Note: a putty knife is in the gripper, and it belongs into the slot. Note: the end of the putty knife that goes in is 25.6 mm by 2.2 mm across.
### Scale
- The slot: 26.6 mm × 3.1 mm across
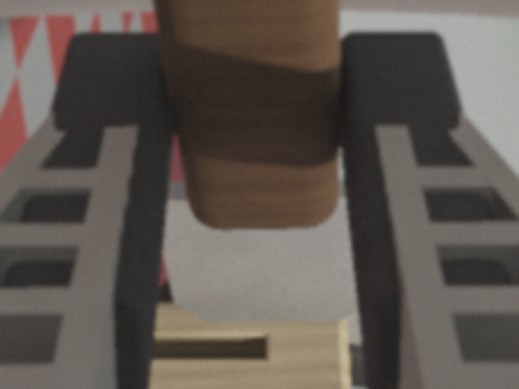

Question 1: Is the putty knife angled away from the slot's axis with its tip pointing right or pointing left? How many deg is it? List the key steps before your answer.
Tip at [274, 317]
50 mm back along its center line: [260, 144]
If it were straight, that would be at [278, 143]
The difference has a component of 18.1 px left
At about 9.2 px/mm, that's 18.1 / 9.2 = 2.0 mm
Its rear end leans asin(2.0 / 50) = 2° that way, so its tip points right
Final answer: Right, 2°
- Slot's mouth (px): [171, 346]
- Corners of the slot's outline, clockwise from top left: [77, 335], [266, 335], [266, 358], [75, 358]
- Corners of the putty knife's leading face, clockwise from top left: [207, 314], [342, 311], [342, 320], [207, 322]
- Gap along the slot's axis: 9.2 mm
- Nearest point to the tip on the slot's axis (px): [168, 322]
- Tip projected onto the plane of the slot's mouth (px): [274, 342]
